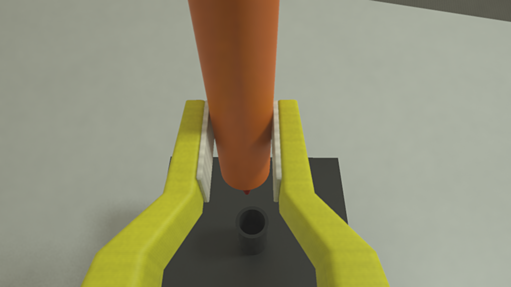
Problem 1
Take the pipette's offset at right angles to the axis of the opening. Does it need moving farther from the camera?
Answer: No.
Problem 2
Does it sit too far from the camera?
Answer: Yes.
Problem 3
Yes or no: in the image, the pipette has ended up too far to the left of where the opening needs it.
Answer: Yes
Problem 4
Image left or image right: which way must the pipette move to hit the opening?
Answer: Image right
